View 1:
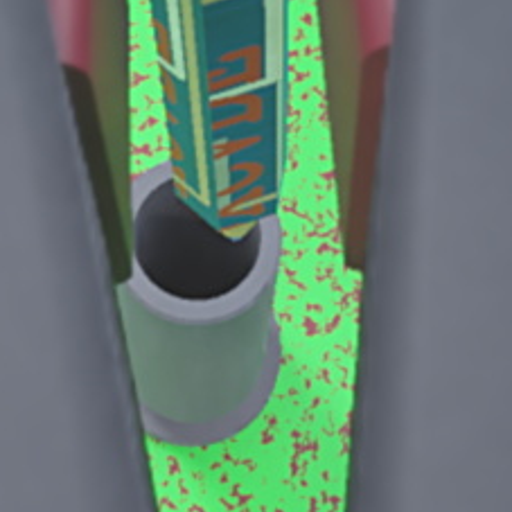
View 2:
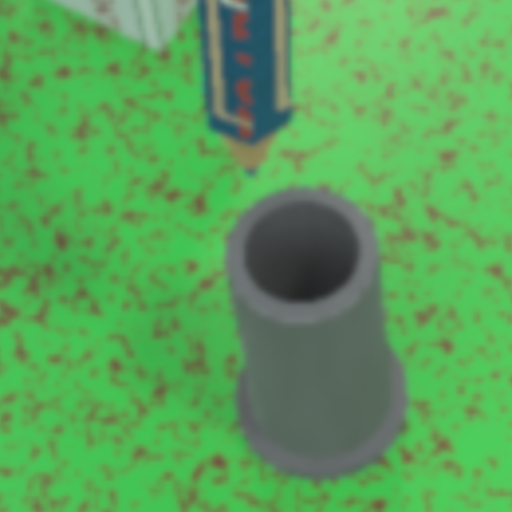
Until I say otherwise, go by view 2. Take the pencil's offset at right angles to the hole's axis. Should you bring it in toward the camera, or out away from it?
In toward the camera
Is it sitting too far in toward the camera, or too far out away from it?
Too far out away from it
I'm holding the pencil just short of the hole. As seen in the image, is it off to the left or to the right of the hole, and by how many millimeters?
To the left, 4.1 mm
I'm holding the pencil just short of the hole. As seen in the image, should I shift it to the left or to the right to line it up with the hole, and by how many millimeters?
To the right, 4.1 mm
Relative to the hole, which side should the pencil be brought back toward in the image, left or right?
Right
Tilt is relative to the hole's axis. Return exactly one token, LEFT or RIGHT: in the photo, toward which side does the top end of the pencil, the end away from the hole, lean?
RIGHT
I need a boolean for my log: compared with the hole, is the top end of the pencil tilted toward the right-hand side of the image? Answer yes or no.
yes
